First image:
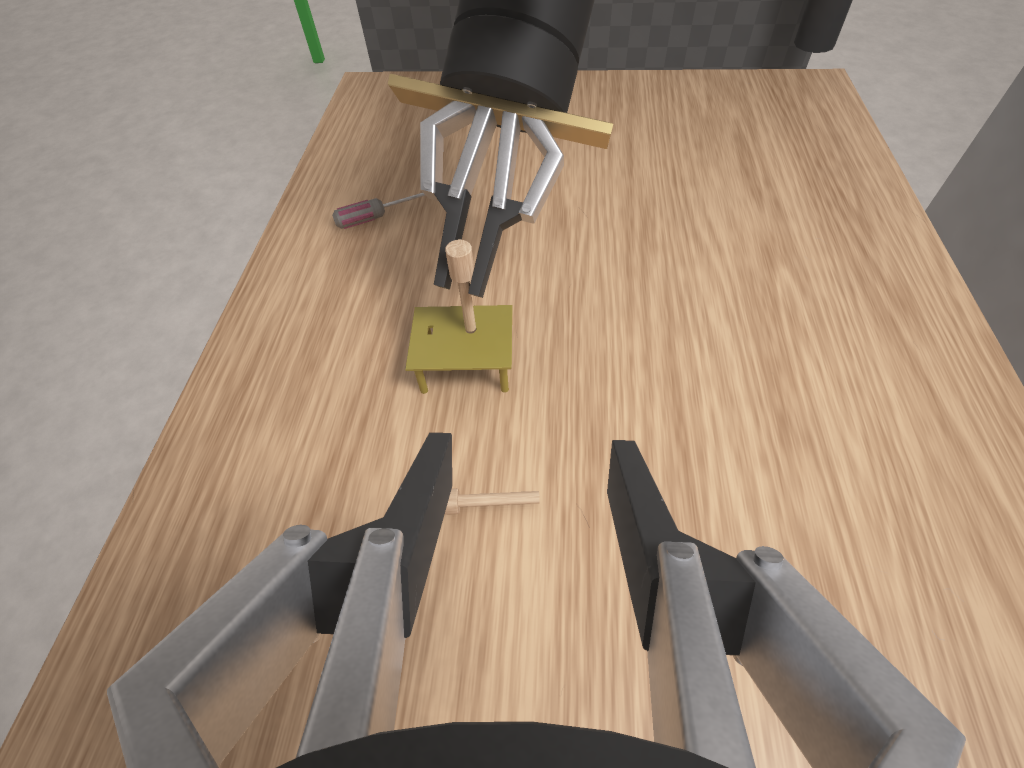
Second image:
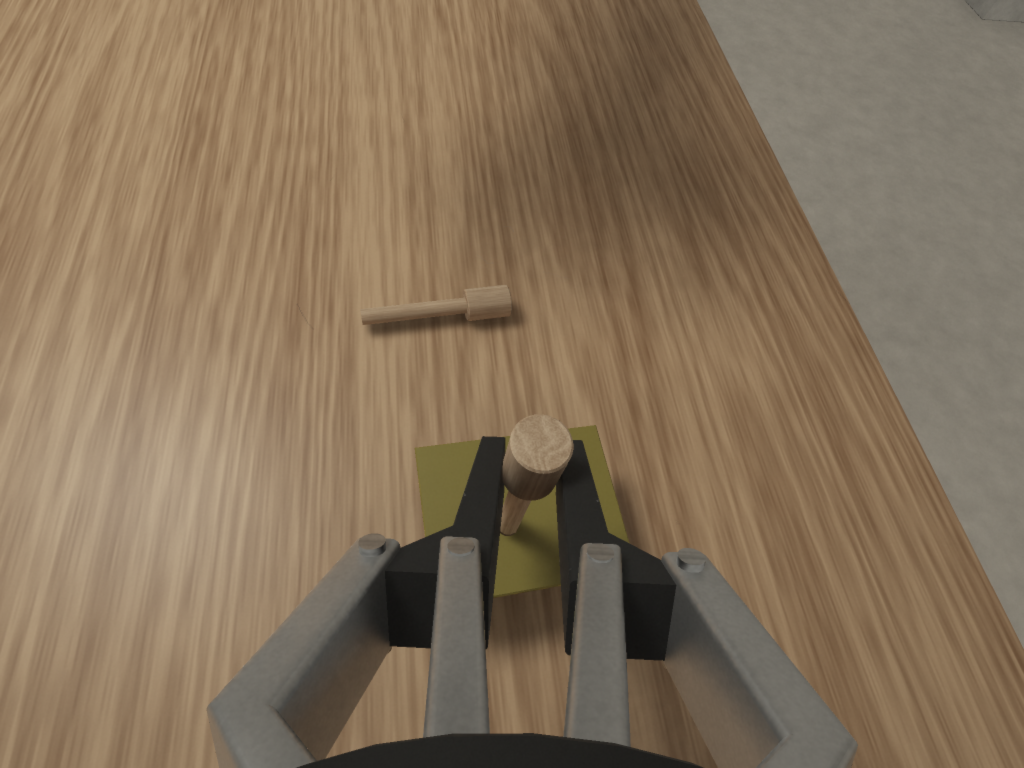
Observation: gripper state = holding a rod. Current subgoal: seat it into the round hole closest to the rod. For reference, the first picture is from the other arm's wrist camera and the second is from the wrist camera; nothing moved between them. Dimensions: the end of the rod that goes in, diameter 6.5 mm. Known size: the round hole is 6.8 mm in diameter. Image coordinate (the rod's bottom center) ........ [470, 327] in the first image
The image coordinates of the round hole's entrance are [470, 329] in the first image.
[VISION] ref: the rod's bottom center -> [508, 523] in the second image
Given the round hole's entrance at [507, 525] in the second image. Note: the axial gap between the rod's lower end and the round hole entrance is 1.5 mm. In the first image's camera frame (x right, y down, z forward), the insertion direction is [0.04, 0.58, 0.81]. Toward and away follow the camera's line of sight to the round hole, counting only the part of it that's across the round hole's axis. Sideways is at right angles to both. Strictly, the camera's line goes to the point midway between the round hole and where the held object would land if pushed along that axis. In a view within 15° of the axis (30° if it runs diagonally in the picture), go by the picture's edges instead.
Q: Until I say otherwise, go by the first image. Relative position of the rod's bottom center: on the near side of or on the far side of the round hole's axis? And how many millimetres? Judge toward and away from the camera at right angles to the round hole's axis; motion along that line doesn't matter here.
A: 0.0 mm
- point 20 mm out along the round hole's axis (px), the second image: [515, 505]
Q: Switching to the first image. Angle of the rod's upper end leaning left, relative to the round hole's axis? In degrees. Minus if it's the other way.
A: 0
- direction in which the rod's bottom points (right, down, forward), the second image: [-0.12, 0.49, 0.86]
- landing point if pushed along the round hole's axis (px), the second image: [507, 525]
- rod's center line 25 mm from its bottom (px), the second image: [518, 497]
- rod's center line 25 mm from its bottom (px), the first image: [466, 298]
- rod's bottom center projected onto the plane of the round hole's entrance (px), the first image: [470, 329]
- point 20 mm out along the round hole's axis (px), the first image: [467, 306]
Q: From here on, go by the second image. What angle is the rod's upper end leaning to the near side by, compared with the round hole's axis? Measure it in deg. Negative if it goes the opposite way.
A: 0
